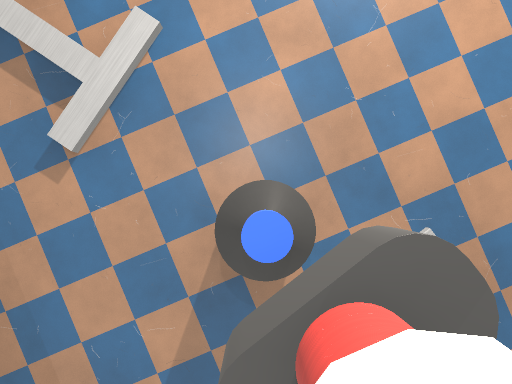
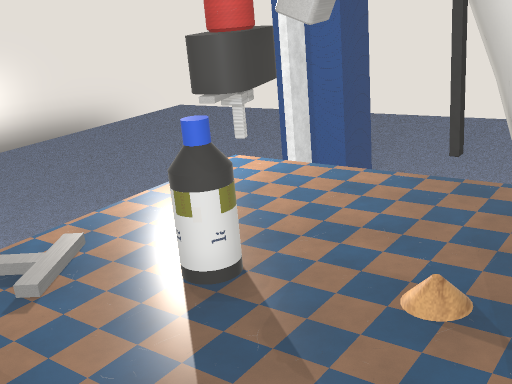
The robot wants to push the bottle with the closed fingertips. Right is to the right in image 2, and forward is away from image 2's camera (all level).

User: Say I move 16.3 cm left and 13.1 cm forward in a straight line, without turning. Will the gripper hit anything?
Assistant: Yes
